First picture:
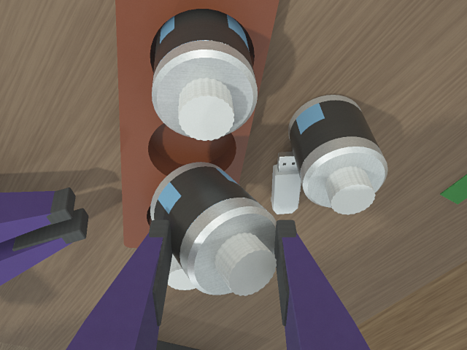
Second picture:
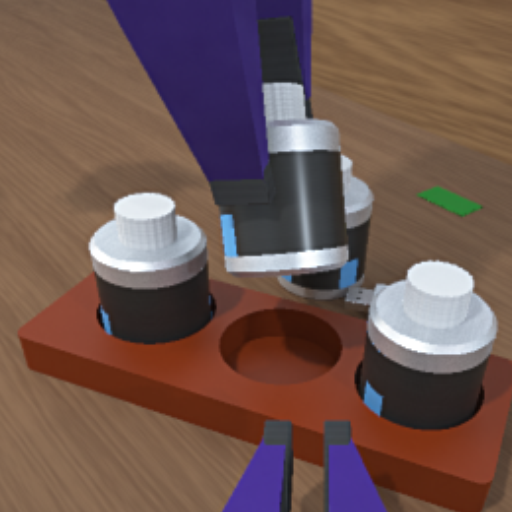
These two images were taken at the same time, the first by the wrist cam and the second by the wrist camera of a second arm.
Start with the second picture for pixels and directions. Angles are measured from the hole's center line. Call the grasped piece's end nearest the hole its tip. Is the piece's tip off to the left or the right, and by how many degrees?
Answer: The right, 7°
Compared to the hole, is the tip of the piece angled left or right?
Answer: Right.
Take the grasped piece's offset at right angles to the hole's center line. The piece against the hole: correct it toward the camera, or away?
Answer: away
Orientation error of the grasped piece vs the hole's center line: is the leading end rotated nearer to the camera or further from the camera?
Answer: nearer
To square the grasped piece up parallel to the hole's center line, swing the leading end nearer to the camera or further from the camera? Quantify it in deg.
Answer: further, 27°
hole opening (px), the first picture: (192, 150)
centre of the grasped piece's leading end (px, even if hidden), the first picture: (191, 200)
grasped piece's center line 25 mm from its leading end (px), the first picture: (214, 227)
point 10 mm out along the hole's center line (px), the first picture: (192, 163)
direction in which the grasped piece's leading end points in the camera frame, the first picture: [-0.47, -0.42, 0.77]
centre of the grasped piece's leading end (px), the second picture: (288, 270)
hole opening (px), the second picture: (281, 343)
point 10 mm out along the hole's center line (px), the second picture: (281, 322)
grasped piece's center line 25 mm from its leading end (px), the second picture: (281, 195)
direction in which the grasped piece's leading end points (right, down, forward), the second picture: [0.08, 0.97, 0.22]
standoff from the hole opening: 33.5 mm
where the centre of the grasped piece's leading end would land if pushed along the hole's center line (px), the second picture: (286, 347)
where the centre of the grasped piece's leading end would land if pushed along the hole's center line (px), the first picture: (190, 154)
